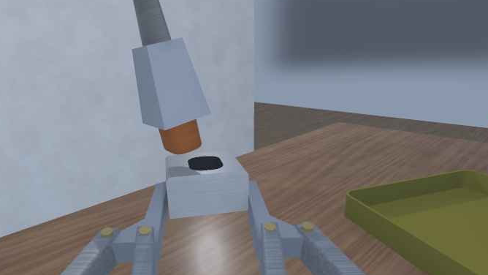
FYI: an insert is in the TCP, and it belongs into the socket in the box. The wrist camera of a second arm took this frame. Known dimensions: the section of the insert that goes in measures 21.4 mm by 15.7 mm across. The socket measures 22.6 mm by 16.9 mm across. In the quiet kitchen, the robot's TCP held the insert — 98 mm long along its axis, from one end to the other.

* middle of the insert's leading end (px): (182, 146)
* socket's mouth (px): (205, 162)
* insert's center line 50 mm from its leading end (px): (156, 43)
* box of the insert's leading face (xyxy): [165, 140, 201, 154]
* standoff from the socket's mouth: 0.008 m
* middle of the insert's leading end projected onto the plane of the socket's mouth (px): (184, 162)
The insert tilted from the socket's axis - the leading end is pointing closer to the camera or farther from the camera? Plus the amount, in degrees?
farther, 4 deg
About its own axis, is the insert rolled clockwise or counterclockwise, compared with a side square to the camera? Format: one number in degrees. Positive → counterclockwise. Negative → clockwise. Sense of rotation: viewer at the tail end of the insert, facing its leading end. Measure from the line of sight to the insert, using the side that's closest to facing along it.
24
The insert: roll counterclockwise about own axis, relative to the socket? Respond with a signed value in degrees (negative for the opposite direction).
24
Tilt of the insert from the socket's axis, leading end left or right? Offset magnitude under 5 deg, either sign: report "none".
right
